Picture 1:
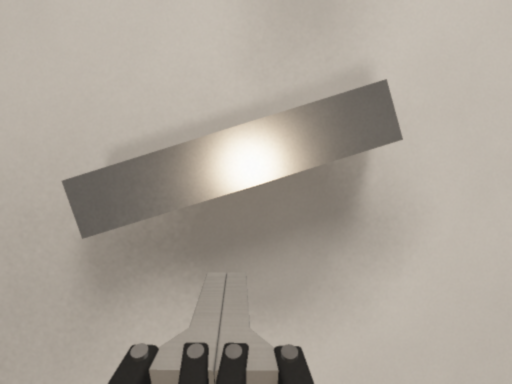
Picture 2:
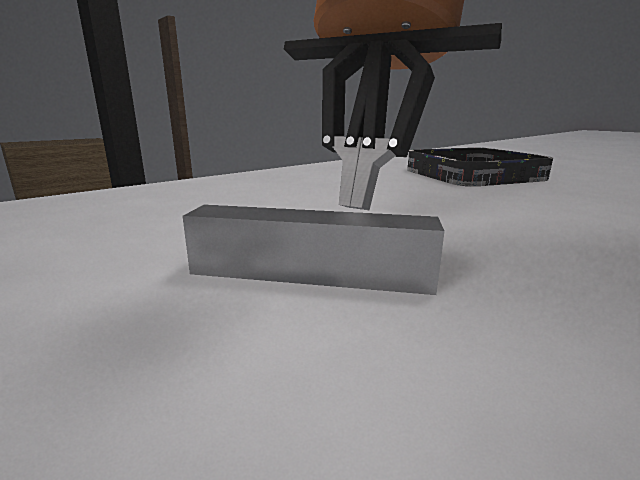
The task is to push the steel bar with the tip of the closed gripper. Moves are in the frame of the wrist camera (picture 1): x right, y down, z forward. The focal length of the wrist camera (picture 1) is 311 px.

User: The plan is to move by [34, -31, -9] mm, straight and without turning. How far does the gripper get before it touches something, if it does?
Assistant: All the way

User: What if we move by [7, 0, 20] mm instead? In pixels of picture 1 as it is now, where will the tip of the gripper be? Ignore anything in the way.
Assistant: [246, 273]
